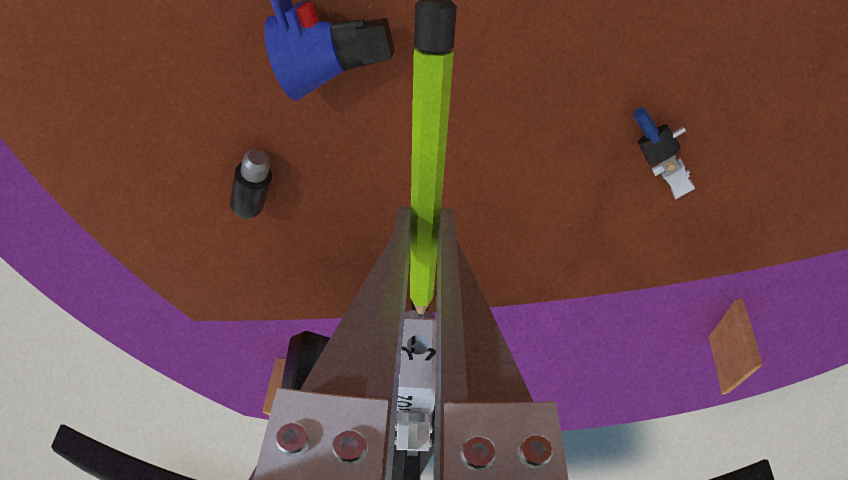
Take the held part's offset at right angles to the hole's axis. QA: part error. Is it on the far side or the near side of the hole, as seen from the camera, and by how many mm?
Far side, 1.2 mm

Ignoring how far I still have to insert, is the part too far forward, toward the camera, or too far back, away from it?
It's too far back.

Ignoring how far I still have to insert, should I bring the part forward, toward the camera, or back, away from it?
I should bring it forward.
